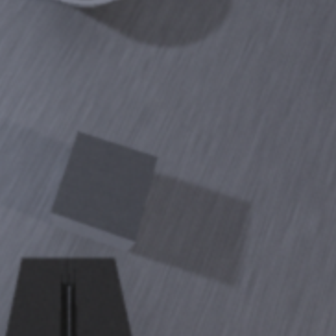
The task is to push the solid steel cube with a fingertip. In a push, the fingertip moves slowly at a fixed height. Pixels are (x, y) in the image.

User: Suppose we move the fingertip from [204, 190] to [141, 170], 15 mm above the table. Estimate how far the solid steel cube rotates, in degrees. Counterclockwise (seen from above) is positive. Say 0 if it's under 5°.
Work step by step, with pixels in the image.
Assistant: In the image, it goes mostly left.
The center of mass is at [103, 192].
The push's line passes above the center of mass.
Pushing left, above the center of mass, turns it counterclockwise.
Answer: 11
